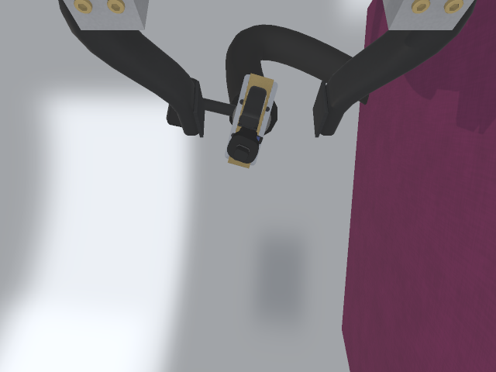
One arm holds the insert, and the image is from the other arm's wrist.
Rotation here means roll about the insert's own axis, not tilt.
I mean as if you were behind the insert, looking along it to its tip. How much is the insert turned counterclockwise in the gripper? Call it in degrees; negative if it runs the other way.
+8
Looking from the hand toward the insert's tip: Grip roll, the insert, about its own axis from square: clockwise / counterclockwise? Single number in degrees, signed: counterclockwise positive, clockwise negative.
+8
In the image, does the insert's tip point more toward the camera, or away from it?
Toward
